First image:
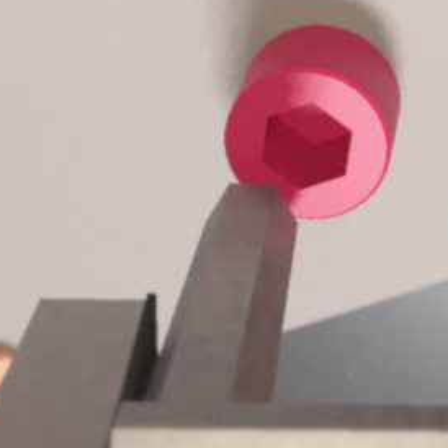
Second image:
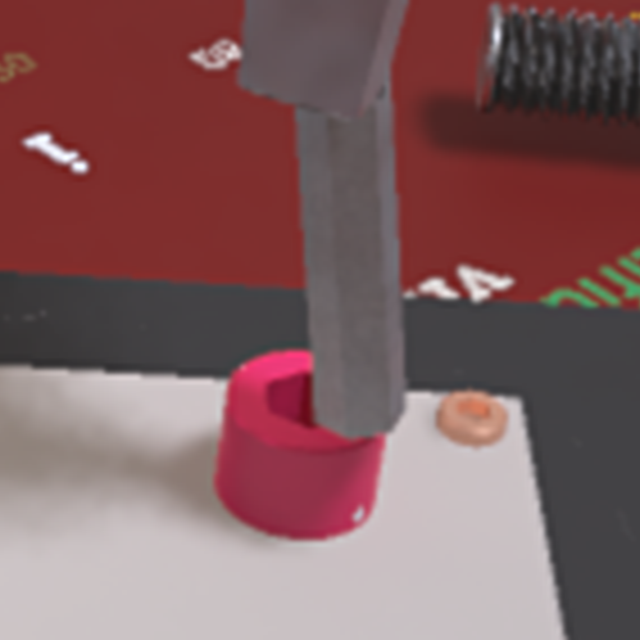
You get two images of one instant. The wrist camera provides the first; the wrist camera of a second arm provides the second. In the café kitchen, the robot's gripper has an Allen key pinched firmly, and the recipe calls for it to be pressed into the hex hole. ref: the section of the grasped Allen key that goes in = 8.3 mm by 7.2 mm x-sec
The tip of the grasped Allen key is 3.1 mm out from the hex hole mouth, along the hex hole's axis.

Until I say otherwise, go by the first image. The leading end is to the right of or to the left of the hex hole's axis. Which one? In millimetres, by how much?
2.6 mm left
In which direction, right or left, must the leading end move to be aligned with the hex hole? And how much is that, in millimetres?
2.6 mm right
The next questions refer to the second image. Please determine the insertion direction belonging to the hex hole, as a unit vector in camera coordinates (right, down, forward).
[0.00, 0.80, 0.60]
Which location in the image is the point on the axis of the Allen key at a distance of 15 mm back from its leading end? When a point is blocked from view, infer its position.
(352, 274)
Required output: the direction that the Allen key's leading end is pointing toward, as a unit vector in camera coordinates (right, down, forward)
[0.14, 0.89, 0.43]
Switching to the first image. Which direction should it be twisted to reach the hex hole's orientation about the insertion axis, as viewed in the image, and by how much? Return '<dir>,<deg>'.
counterclockwise,22.9
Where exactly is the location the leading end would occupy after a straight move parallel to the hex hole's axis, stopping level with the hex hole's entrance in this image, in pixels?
(257, 205)
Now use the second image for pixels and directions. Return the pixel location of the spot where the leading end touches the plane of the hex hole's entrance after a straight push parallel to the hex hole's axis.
(356, 446)
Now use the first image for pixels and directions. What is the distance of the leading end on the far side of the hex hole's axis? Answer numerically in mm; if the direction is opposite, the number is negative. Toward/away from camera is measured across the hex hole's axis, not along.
7.3
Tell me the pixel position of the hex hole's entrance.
(306, 146)
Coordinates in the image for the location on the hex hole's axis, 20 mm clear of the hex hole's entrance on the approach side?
(273, 252)
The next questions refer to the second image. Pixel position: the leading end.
(361, 420)
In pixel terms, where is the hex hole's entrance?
(308, 399)
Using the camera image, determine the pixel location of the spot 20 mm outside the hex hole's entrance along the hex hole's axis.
(335, 225)
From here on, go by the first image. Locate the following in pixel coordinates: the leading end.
(252, 220)
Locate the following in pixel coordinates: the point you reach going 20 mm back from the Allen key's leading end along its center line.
(235, 288)
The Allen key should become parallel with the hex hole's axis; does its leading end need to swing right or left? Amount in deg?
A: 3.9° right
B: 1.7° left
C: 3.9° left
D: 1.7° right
D
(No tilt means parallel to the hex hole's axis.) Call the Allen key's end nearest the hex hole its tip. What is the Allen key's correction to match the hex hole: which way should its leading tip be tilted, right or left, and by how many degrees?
Right, 1.7 degrees
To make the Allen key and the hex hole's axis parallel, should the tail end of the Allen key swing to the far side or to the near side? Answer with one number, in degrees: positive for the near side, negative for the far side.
-13.5
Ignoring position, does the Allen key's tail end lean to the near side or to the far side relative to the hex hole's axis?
Near side
